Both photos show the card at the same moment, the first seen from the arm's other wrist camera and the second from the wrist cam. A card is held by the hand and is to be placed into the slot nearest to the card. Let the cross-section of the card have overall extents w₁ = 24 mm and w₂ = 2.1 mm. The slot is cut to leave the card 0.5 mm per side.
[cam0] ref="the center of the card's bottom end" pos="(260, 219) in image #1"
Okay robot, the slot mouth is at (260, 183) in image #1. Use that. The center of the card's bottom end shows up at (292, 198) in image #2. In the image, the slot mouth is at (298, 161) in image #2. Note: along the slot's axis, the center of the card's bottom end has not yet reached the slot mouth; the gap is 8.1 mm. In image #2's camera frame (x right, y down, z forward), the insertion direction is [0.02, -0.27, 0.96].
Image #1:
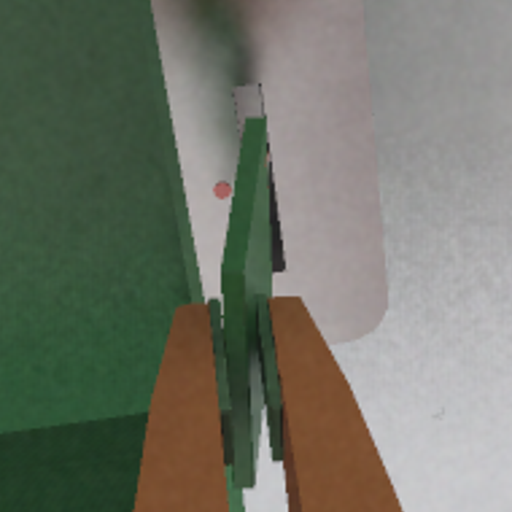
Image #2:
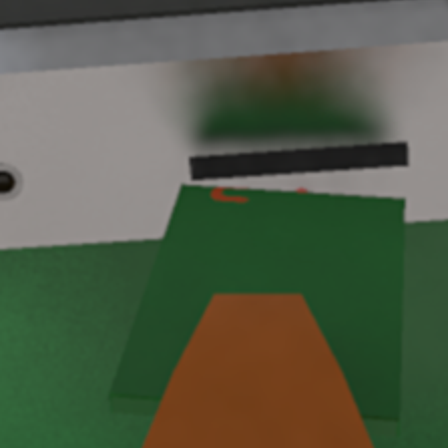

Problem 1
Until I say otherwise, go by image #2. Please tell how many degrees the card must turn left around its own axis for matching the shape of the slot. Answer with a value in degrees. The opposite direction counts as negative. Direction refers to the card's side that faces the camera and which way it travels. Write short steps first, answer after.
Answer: Across its leading end, its midline runs from (182, 191) to (405, 205)
Matched to the slot, that would run from (182, 199) to (405, 197)
So it's rolled about 5° right
Answer: 5

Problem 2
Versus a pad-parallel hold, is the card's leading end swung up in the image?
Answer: yes

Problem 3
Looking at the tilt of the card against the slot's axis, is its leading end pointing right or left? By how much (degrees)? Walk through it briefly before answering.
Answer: Leading end at (292, 198)
10 mm back along its center line: (281, 254)
If it were straight, that would be at (292, 242)
The difference has a component of 11.0 px left
At about 10.11 px/mm, that's 11.0 / 10.11 = 1.1 mm
Its rear end leans asin(1.1 / 10) = 6° that way, so its leading end points right
Answer: right, 6°

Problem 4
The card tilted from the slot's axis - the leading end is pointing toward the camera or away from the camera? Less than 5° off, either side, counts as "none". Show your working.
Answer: If it were straight, the card would be seen about 26° from end-on
It's seen about 34° from end-on
Its rear end leans 34 - 26 = 8° away from the camera, so its leading end points toward the camera
Answer: toward

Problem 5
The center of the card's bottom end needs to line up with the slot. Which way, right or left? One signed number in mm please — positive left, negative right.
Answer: -0.8
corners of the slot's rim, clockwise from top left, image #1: (232, 87), (260, 83), (286, 271), (260, 274)
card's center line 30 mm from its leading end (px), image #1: (239, 374)
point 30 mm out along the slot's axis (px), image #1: (286, 350)
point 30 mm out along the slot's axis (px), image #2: (301, 299)
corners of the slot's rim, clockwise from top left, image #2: (188, 156), (408, 141), (409, 166), (191, 181)
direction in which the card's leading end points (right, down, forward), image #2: [0.13, -0.40, 0.91]
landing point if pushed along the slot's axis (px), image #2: (292, 166)
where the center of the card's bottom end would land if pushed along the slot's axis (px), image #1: (254, 178)

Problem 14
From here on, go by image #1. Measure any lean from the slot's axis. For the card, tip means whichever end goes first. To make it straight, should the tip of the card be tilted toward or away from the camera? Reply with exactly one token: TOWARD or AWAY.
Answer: TOWARD

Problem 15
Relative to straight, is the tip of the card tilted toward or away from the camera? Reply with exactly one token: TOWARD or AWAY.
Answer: AWAY

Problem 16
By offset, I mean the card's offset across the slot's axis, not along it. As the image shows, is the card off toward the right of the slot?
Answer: No

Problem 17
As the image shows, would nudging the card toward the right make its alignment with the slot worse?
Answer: No
